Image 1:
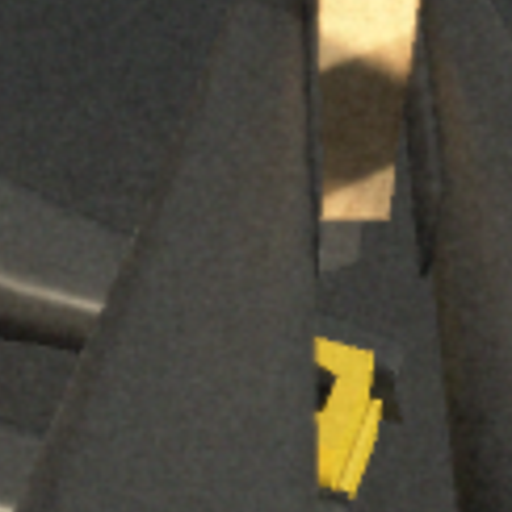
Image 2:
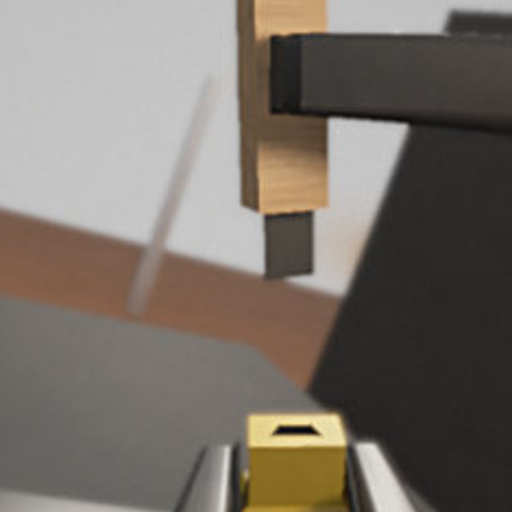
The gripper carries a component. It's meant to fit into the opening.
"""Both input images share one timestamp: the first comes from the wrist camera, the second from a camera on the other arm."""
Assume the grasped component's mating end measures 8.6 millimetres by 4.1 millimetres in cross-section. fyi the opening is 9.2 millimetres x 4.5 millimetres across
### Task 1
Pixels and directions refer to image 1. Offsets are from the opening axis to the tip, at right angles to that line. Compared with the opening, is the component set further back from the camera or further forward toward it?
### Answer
Further back
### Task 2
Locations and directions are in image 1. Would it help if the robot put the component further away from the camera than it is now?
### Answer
No
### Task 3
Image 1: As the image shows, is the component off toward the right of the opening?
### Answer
Yes
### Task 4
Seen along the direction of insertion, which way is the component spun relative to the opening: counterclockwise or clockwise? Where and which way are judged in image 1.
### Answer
It's spun counterclockwise.
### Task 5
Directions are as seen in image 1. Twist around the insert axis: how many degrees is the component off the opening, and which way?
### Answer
20°, counterclockwise
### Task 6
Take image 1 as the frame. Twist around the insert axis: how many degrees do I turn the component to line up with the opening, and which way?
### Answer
20°, clockwise
